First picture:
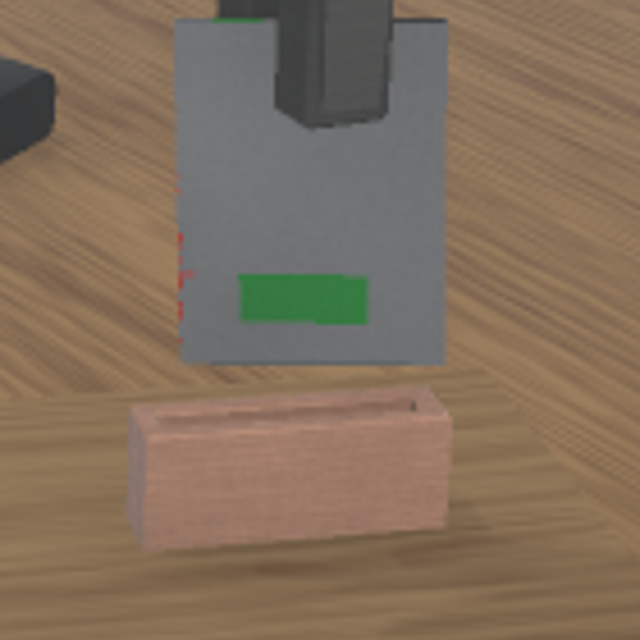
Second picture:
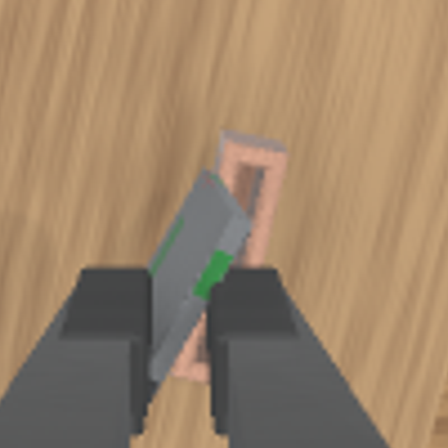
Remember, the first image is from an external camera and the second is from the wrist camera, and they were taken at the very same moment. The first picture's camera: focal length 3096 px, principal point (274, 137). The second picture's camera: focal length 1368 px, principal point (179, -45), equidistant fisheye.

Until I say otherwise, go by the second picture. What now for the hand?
Swing the grasped SD card's back end 4° to the left, pivoting on its leading end. Twist it 17° anticlockwise, as seen from its back end. Shift the grasped SD card 8 mm to the right and 3 mm toward the bottom of the picture. Then slide it straight in.
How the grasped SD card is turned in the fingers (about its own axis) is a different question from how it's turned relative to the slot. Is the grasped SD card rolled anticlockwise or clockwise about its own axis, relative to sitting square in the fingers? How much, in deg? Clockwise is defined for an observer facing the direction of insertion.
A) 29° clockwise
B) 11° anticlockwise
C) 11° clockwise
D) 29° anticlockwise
A
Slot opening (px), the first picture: (291, 409)
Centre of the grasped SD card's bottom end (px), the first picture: (312, 361)
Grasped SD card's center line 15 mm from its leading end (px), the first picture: (311, 204)
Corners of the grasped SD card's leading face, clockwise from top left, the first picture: (181, 357), (444, 358), (445, 366), (179, 365)
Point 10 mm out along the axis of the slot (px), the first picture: (295, 311)
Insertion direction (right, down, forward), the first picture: [-0.04, 0.94, 0.33]
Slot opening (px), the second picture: (229, 268)
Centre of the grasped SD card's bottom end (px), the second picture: (158, 263)
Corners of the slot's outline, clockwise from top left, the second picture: (240, 164), (265, 169), (218, 368), (194, 363)
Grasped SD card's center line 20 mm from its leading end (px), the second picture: (169, 305)
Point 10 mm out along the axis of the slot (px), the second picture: (233, 288)
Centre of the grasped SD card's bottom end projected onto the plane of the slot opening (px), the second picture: (159, 247)
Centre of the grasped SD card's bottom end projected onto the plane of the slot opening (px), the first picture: (308, 448)
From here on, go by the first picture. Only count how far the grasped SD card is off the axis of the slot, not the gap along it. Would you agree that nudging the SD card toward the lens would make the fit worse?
Yes
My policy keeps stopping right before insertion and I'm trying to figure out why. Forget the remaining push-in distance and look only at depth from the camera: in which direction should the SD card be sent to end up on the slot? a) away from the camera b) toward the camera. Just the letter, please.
a
